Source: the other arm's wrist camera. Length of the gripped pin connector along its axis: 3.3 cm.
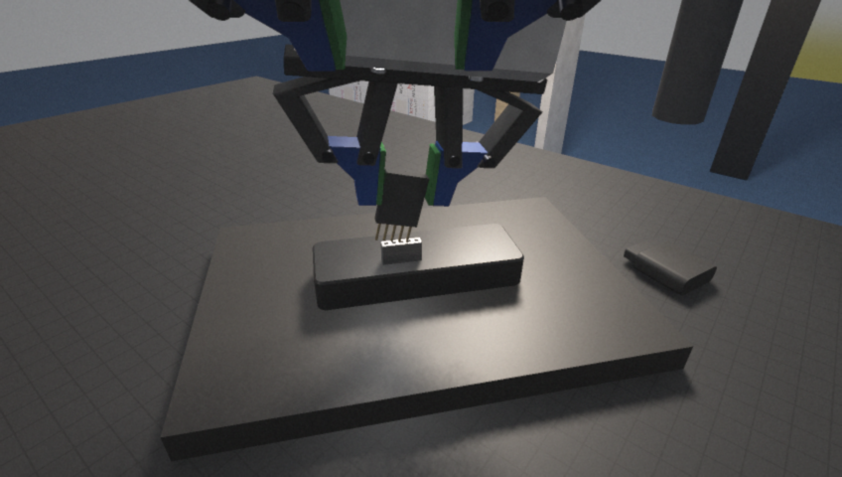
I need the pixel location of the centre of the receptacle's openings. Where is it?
[401, 241]
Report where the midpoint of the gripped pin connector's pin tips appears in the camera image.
[391, 241]
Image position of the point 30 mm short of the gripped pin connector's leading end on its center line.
[405, 179]
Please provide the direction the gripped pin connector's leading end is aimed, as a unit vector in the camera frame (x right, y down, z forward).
[-0.23, 0.86, 0.46]
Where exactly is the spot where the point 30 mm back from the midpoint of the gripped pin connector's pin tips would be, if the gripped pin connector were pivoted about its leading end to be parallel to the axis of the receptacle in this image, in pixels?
[389, 179]
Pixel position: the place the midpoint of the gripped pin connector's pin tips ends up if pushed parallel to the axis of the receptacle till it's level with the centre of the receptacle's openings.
[391, 246]
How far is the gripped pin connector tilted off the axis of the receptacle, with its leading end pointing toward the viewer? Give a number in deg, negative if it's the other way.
3
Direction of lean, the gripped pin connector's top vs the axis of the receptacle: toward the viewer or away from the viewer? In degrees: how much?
Away, 3 deg
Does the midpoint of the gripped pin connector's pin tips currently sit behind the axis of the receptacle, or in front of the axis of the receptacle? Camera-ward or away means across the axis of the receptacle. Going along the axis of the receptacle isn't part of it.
In front
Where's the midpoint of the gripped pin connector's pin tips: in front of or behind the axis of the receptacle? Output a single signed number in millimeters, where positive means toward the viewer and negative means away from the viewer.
3.7
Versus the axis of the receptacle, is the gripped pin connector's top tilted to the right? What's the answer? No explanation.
Yes
